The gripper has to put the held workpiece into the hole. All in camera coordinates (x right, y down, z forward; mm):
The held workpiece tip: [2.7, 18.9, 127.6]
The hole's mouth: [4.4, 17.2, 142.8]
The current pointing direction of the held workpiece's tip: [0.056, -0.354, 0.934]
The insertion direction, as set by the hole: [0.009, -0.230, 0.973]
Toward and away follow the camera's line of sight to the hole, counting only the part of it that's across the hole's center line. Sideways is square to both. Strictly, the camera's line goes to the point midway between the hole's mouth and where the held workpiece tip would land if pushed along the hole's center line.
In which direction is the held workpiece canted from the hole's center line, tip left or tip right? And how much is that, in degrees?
Right, 3.1°

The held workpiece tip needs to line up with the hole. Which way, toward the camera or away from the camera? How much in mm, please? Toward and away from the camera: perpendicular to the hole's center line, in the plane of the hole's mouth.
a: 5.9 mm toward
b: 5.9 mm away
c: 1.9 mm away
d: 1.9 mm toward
c

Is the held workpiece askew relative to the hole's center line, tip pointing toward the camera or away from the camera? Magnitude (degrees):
Toward, 7.3°

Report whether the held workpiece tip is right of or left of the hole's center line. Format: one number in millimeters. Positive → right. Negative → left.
-1.5
